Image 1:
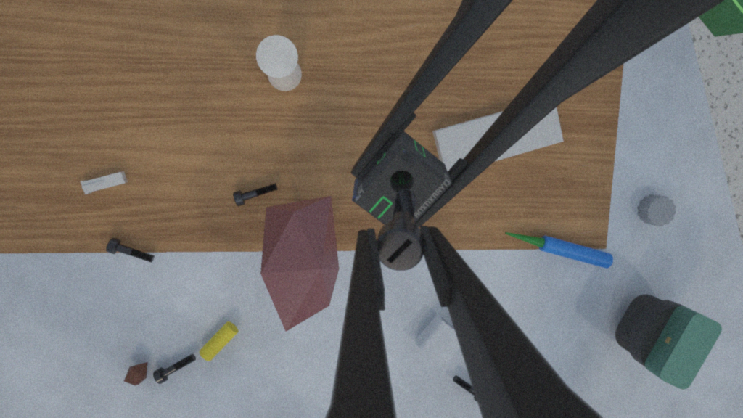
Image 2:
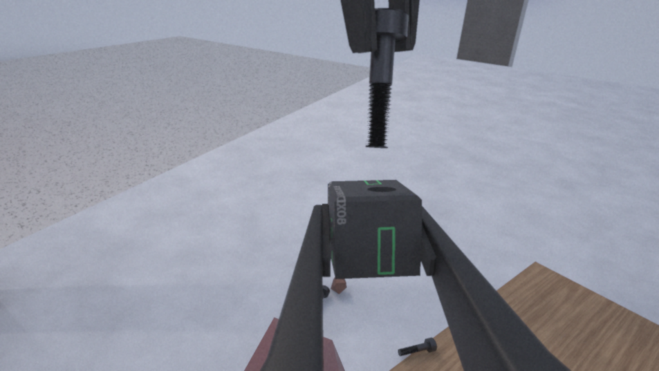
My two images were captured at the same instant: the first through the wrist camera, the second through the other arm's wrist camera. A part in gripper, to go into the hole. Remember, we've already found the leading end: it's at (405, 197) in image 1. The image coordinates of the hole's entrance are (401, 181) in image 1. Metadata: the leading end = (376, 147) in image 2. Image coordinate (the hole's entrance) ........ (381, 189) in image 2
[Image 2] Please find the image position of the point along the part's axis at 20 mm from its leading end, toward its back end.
(381, 66)

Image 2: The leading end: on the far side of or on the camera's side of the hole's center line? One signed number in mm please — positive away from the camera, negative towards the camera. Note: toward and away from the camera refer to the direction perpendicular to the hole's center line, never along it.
+0.1

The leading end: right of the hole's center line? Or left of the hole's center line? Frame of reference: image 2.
left

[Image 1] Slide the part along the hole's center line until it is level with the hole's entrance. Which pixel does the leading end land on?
(404, 184)

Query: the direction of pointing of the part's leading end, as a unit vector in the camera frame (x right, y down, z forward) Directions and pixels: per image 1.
[0.11, -0.41, 0.91]

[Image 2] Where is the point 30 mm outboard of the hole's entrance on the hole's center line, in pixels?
(382, 67)

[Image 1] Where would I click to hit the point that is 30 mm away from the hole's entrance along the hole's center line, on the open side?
(406, 223)

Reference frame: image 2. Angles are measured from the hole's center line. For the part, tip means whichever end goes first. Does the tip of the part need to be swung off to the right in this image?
Yes.

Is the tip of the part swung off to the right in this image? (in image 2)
No.

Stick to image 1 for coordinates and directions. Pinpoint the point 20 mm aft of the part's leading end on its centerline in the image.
(402, 227)

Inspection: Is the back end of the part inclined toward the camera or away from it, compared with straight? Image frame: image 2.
The back end is inclined 4° away from the camera.

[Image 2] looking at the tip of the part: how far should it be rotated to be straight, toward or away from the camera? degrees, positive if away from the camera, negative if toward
+4°

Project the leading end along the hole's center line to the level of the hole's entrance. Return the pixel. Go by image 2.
(376, 189)

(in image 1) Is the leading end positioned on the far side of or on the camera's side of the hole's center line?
far side

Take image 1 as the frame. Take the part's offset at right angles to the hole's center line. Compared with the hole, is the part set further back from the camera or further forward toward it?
Further back
